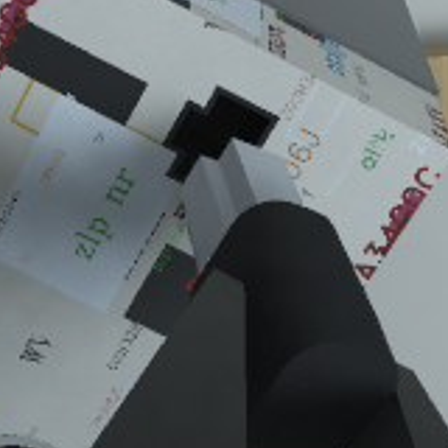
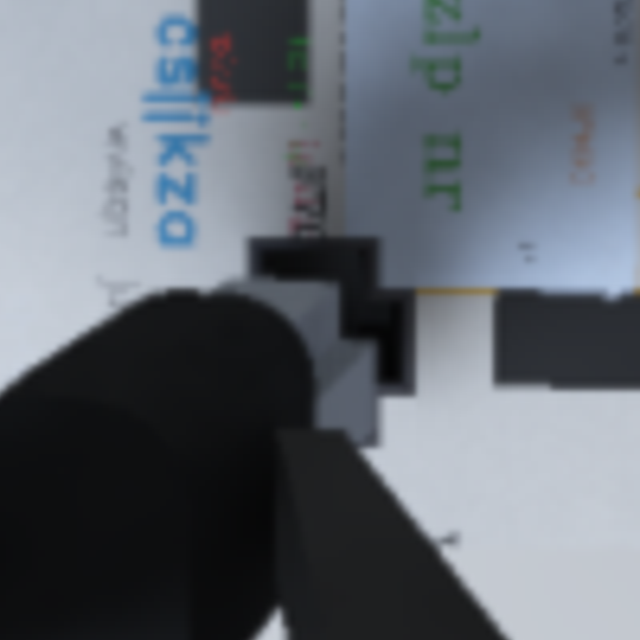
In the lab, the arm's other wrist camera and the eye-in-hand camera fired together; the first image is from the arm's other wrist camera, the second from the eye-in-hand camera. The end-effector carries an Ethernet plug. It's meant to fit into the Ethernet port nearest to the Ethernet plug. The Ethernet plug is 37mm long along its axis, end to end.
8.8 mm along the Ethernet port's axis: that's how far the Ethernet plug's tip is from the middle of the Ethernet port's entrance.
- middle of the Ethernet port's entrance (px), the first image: [221, 146]
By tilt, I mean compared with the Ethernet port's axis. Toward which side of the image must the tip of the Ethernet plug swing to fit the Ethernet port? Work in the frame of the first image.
Right
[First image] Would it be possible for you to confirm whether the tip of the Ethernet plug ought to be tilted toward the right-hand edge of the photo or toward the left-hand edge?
It ought to be tilted toward the right-hand edge.
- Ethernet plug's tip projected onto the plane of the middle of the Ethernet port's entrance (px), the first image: [234, 154]
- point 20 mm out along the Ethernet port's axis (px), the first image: [214, 224]
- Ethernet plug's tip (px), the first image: [232, 186]
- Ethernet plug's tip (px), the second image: [284, 376]
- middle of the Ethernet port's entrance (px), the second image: [313, 341]
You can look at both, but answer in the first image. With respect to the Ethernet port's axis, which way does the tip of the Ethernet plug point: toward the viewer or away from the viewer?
toward
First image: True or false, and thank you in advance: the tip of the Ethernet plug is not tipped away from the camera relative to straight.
True
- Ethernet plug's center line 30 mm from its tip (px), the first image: [297, 364]
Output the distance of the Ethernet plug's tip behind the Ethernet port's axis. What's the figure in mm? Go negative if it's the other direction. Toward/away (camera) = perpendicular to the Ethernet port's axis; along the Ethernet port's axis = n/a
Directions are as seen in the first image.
+0.9
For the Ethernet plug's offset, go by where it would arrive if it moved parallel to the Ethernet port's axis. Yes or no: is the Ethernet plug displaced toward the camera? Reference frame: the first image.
No
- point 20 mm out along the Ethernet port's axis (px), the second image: [320, 436]
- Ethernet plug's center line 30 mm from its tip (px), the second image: [114, 534]
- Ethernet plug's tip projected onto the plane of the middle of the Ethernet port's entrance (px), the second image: [284, 338]
